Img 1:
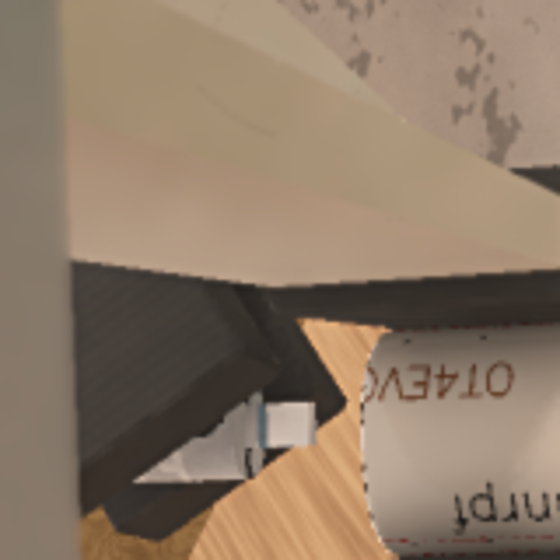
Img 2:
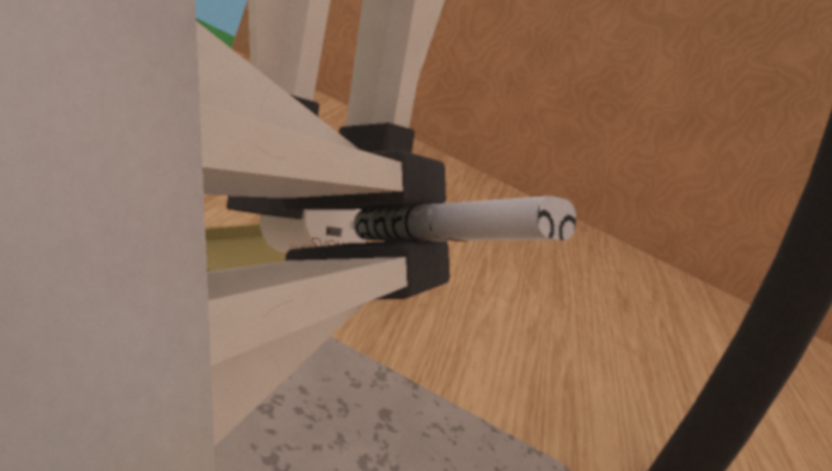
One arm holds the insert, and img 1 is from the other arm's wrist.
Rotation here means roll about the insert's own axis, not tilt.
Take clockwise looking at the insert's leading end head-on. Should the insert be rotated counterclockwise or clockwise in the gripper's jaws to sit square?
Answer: Clockwise

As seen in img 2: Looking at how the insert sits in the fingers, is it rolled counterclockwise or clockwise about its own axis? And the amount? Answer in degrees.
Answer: Clockwise, 9°
